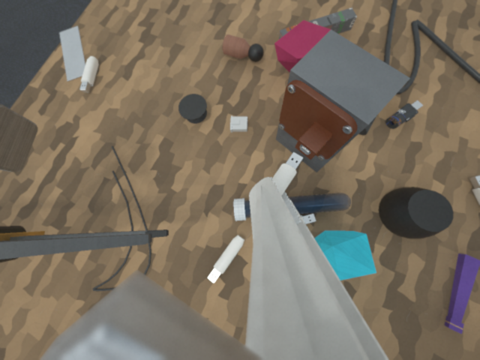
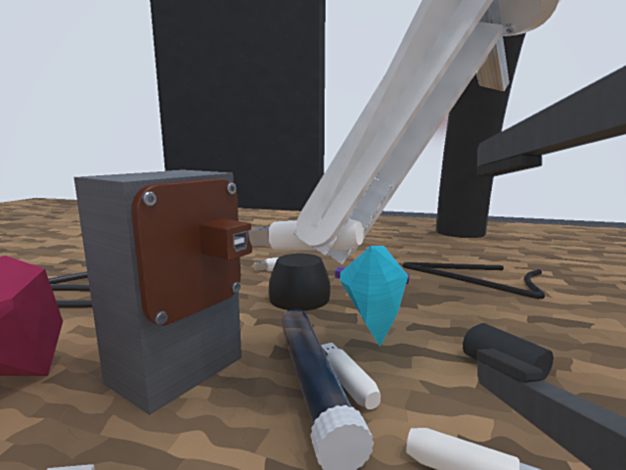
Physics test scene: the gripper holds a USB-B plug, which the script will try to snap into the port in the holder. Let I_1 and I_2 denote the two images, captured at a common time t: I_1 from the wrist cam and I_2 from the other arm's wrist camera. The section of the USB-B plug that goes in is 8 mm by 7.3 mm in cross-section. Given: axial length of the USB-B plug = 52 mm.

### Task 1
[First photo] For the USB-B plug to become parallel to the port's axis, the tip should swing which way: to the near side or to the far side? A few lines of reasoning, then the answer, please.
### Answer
If it were straight, the USB-B plug would be seen about 68° from end-on
It's seen about 60° from end-on
Its back end leans 68 - 60 = 8° to the near side, so its tip points to the far side
Answer: Near side
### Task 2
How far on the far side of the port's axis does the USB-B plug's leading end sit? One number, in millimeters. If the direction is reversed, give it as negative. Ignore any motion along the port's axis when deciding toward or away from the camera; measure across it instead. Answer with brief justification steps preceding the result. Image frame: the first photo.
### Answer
The first photo: tip at (297, 156), port at (304, 150)
The second photo: tip at (253, 236), port at (240, 241)
Let g be the gap along the axis, d the offset away from the first photo's camera, and s the offset to the right in the first photo
s ≈ -0.7 mm
In the first photo it looks 7.0 mm out along the axis: 0.91 g + 0.41 d = 7.0
In the second photo it looks -3.4 mm across the axis (down is positive): 0.97 d - 0.26 s = -3.4
Solving: g = 9.4 mm, d = -3.7 mm
Answer: -3.7
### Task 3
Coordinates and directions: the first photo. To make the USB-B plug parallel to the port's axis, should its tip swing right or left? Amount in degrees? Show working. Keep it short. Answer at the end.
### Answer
Tip at (297, 156)
20 mm back along its center line: (283, 177)
If it were straight, that would be at (279, 176)
The difference has a component of 3.8 px right
At about 1.39 px/mm, that's 3.8 / 1.39 = 2.7 mm
Its back end leans asin(2.7 / 20) = 8° that way, so its tip points left
Answer: Right, 8 deg
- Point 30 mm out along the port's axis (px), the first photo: (278, 178)
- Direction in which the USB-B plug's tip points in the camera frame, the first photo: [0.58, -0.77, 0.27]
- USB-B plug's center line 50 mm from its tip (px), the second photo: (354, 233)
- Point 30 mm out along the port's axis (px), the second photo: (289, 251)
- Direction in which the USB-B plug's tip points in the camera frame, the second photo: [-0.89, 0.03, 0.46]
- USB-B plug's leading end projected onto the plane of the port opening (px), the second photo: (239, 234)
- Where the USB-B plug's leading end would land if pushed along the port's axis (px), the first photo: (305, 148)
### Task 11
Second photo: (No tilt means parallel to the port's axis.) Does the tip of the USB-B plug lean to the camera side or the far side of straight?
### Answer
It leans to the camera side, by 6°.
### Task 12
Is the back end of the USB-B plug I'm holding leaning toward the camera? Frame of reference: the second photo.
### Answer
No.
